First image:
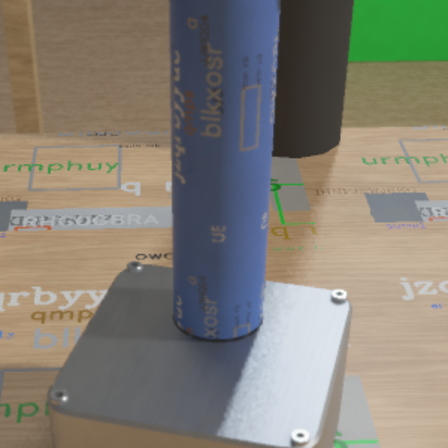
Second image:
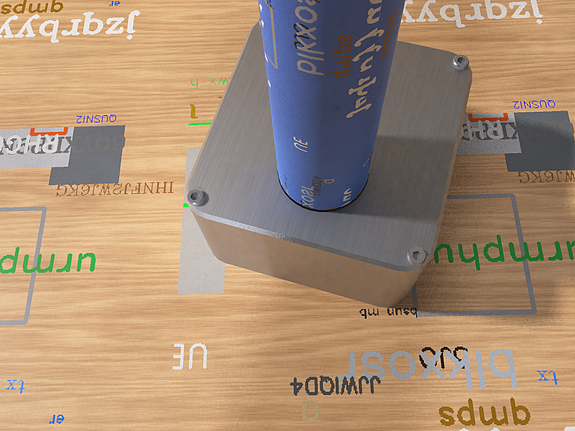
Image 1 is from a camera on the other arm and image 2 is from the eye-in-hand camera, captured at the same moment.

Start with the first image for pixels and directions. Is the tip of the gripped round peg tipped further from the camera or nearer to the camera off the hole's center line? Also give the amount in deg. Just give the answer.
0 deg
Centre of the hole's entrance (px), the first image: (218,316)
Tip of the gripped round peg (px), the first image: (218,312)
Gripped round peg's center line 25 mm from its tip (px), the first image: (219,247)
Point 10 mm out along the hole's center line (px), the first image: (218,290)
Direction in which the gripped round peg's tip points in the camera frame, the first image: [-0.01, 0.76, 0.64]
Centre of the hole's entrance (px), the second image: (323,170)
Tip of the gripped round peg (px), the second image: (323,168)
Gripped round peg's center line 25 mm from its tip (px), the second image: (324,128)
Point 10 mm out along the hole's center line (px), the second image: (323,155)
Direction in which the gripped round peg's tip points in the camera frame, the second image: [0.04, 0.38, 0.92]
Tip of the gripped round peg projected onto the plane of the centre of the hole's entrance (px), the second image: (322,170)
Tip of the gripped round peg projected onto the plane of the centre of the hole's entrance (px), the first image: (218,316)
